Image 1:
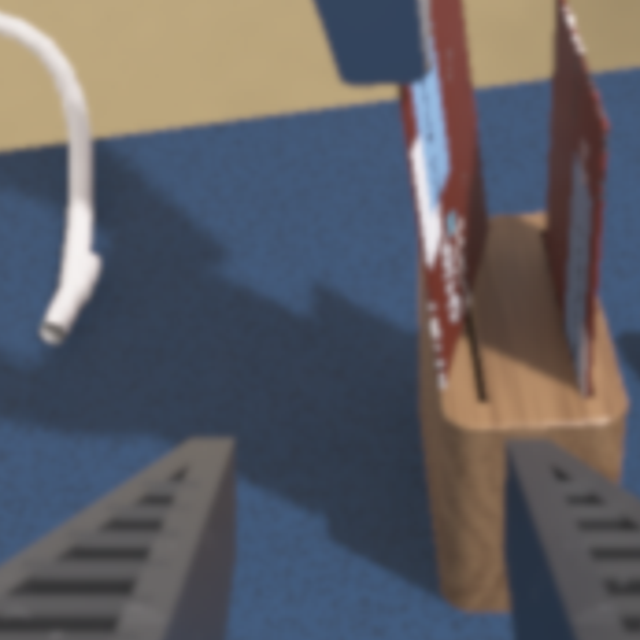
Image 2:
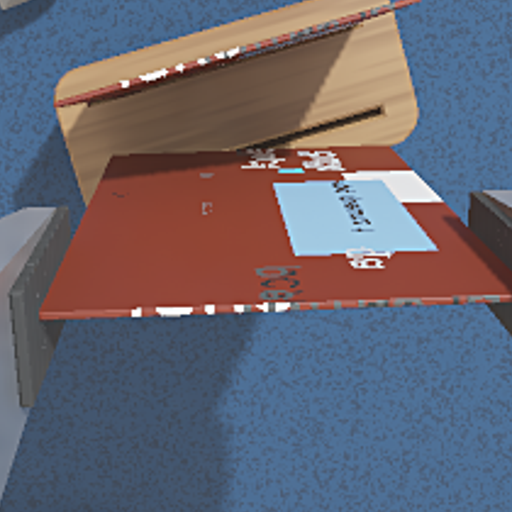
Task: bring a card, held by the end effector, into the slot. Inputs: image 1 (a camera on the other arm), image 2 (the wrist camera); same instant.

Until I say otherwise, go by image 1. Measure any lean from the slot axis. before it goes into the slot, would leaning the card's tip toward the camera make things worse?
yes
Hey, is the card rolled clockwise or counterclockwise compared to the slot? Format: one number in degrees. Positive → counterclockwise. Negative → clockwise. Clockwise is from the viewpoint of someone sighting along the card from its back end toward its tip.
-14
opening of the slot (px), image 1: [468, 312]
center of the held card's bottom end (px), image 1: [467, 304]
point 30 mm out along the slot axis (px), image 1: [470, 169]
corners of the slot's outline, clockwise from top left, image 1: [451, 236], [459, 236], [487, 398], [478, 398]
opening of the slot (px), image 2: [249, 150]
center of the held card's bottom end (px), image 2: [250, 151]
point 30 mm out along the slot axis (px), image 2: [260, 162]
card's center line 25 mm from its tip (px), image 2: [256, 180]
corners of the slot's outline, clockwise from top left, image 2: [119, 183], [377, 108], [379, 116], [121, 191]
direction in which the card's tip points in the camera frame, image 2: [-0.02, -0.27, 0.96]
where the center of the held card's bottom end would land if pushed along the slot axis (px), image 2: [249, 151]
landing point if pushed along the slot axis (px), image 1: [466, 312]
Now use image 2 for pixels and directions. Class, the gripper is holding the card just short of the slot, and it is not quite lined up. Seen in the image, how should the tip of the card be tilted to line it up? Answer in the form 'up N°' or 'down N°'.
down 7°
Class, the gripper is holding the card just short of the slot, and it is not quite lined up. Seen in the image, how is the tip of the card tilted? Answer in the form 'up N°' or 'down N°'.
up 7°
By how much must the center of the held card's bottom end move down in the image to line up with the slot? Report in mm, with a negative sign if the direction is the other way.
-0.2
